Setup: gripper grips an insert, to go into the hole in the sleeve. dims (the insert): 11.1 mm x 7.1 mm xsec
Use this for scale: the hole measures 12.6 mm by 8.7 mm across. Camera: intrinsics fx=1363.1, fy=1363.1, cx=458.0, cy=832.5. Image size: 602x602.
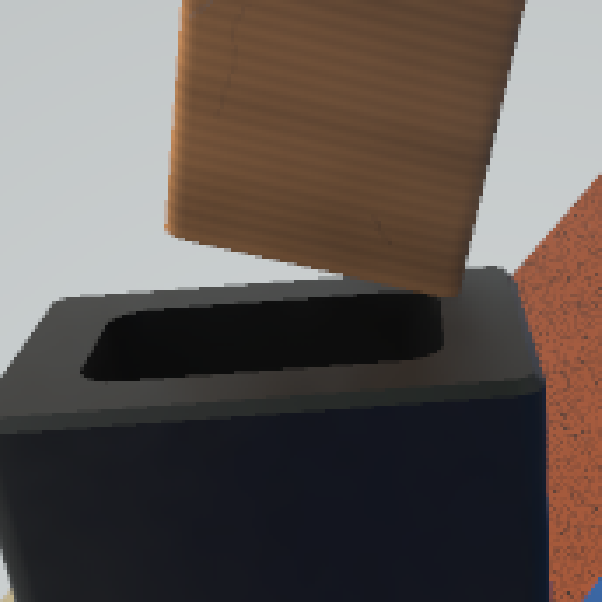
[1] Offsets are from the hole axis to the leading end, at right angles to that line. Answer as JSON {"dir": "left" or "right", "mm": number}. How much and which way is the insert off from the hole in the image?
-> {"dir": "right", "mm": 2.4}

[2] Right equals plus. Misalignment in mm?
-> 2.4 mm

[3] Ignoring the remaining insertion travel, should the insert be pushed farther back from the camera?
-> No.

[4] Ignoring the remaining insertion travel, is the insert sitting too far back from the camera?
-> Yes.

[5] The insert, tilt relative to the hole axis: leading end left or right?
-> Left

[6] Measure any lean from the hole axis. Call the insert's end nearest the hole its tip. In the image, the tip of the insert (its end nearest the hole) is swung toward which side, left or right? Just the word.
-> left

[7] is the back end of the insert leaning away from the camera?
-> no

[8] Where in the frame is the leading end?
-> (320, 232)

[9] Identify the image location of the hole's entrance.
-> (268, 333)

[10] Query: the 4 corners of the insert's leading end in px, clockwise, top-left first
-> (188, 167), (459, 229), (460, 301), (161, 235)

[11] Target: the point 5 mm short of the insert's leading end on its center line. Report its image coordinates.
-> (341, 94)

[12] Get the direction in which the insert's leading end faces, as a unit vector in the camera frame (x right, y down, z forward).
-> [-0.22, 0.70, 0.68]

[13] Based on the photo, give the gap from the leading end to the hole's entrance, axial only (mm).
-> 2.1 mm

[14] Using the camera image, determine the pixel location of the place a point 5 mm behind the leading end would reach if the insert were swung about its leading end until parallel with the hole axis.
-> (303, 86)
